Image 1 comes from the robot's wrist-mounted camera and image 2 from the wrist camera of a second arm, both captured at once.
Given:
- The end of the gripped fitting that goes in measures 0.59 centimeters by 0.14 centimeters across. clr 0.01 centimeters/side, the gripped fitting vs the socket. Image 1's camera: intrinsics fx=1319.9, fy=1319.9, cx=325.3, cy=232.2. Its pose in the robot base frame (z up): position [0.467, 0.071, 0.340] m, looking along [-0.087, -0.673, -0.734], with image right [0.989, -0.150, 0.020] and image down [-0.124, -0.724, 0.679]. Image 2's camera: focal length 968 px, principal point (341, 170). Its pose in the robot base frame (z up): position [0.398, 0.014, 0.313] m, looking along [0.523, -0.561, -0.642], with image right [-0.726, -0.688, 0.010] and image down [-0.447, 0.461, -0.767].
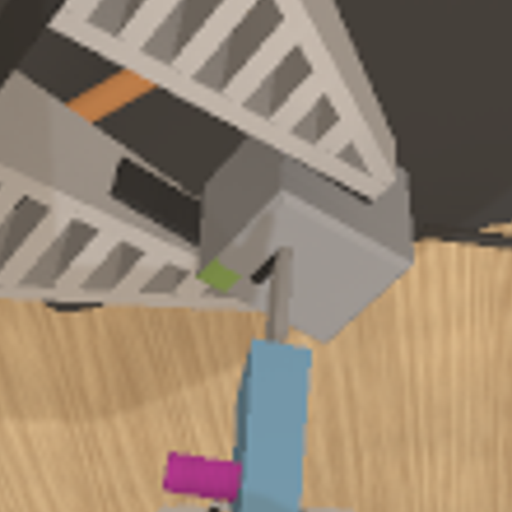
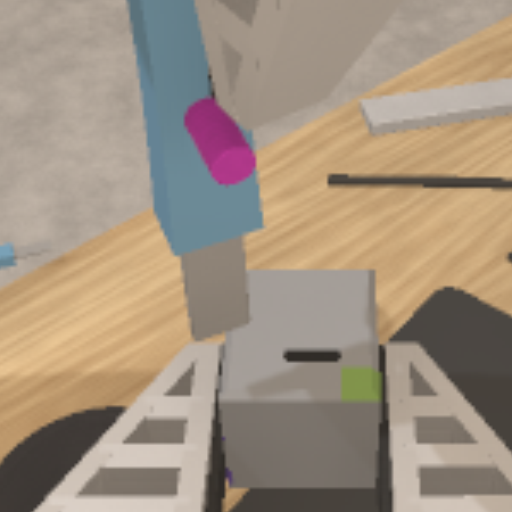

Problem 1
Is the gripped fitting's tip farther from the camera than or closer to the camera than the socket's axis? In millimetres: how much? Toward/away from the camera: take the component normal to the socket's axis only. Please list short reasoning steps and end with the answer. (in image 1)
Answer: Image 1: tip at (280, 265), socket at (269, 267)
Image 2: tip at (220, 328), socket at (312, 355)
Let g be the gap along the axis, d the offset away from image 1's camera, and s the offset to the right in image 1
s ≈ 1.3 mm
In image 1 it looks -0.2 mm out along the axis: 0.69 g + 0.72 d = -0.2
In image 2 it looks -9.0 mm across the axis (right is positive): 0.83 d - 0.55 s = -9.0
Solving: g = 10.1 mm, d = -10.0 mm
Final answer: Closer, 10.0 mm

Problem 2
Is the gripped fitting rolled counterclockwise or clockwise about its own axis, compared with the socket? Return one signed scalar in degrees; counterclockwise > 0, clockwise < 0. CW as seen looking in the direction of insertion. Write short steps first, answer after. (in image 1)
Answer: Across its tip, its midline runs from (274, 264) to (287, 266)
Matched to the socket, that would run from (275, 262) to (286, 268)
So it's rolled about 24° counterclockwise
Final answer: 24

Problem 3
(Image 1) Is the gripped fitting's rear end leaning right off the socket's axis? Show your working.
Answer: Tip at (280, 265)
30 mm back along its center line: (265, 495)
If it were straight, that would be at (275, 500)
The difference has a component of 10.5 px left
At about 11.32 px/mm, that's 10.5 / 11.32 = 0.9 mm
Its rear end leans asin(0.9 / 30) = 2° that way, so its tip points right
Final answer: No
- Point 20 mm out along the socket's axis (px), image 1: (265, 399)
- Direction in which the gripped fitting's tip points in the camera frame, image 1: [0.02, -0.66, 0.75]
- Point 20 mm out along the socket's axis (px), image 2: (310, 223)
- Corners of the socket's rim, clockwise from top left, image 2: (284, 349), (340, 349), (340, 361), (283, 361)
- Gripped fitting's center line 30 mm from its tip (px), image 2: (193, 87)
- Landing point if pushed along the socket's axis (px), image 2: (227, 390)
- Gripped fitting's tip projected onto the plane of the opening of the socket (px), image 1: (282, 202)

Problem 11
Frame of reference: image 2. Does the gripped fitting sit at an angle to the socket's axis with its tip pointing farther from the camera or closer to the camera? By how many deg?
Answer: Farther, 2°
